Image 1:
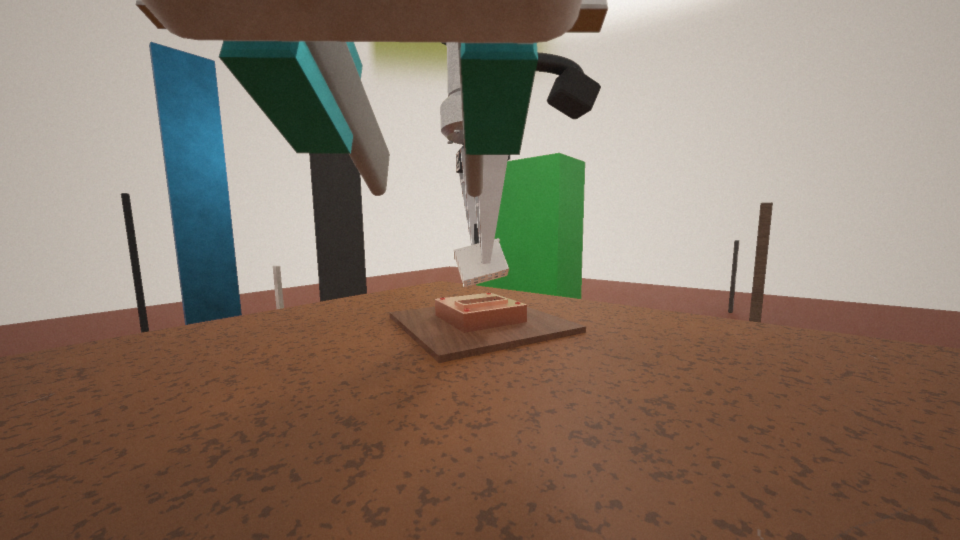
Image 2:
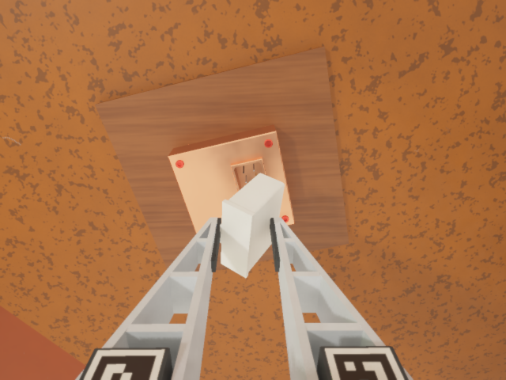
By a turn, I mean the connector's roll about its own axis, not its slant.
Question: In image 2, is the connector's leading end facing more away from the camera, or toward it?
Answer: Away

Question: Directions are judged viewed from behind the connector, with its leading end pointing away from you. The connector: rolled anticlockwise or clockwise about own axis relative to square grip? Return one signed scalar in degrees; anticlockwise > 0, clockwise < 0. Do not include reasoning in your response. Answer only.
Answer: -4

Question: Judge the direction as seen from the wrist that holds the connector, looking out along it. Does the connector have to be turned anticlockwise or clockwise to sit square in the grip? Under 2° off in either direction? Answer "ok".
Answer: Anticlockwise

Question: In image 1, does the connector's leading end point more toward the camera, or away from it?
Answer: Toward
